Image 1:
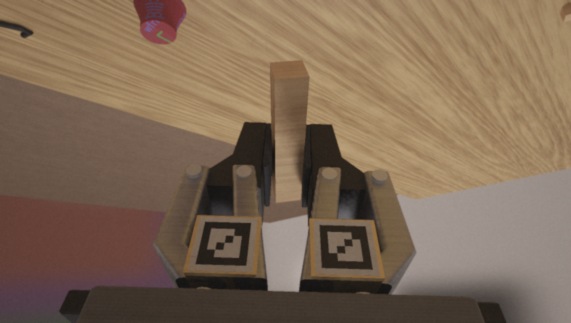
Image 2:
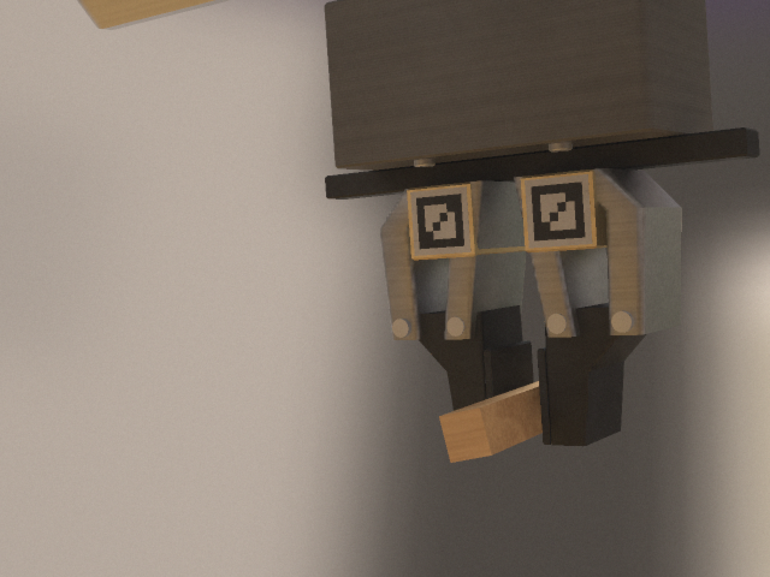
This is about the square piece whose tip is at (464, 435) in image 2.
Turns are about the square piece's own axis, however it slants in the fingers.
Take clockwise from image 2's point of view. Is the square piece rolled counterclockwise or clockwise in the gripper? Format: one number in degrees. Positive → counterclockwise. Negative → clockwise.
11
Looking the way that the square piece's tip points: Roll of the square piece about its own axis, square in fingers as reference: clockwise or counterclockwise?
Clockwise
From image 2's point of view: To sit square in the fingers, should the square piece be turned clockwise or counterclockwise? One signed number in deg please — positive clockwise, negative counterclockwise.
11
